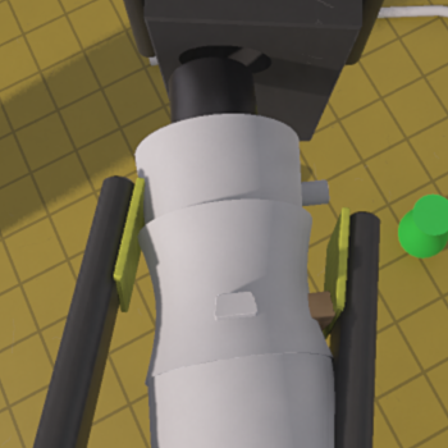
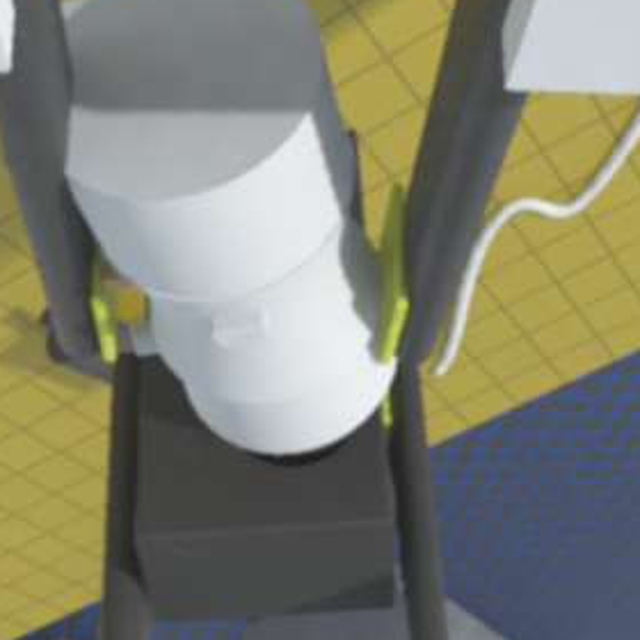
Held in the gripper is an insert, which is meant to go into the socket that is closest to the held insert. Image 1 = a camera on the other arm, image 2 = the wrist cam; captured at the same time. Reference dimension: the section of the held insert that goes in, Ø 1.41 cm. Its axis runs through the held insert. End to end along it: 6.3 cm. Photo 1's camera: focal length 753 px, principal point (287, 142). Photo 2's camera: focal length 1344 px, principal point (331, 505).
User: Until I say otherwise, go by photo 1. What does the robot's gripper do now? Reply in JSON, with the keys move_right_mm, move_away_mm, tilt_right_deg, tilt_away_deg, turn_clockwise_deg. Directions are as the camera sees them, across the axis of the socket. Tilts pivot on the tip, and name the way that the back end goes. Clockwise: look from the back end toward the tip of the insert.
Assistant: {"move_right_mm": 2.3, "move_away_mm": 0.5, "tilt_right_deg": -7, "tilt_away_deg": 13, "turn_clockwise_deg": 0}
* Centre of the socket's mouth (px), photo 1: (225, 61)
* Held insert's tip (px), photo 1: (210, 78)
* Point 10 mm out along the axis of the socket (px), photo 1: (223, 118)
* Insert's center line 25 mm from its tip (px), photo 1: (225, 220)
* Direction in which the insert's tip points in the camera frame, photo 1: [-0.13, -0.90, 0.42]
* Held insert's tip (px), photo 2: (310, 405)
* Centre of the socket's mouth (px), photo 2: (293, 419)
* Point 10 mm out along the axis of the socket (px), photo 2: (288, 368)
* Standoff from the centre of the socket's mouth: 3.3 mm
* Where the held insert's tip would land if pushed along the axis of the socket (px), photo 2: (311, 421)
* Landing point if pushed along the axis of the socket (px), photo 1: (211, 59)

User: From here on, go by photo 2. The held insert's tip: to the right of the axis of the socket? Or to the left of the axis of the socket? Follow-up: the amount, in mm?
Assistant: 2.3 mm right

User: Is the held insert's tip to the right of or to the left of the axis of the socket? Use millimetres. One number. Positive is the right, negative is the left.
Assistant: +2.3
